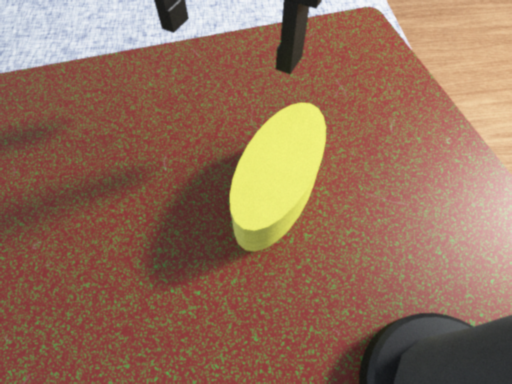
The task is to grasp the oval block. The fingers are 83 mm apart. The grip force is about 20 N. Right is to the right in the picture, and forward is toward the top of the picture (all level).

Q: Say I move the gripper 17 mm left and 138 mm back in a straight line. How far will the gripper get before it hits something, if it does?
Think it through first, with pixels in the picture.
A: Path of the gripper's tip: (229, 42) to (185, 218)
Height above the table: 76 mm to 76 mm
Nothing is in the way.
Answer: All the way
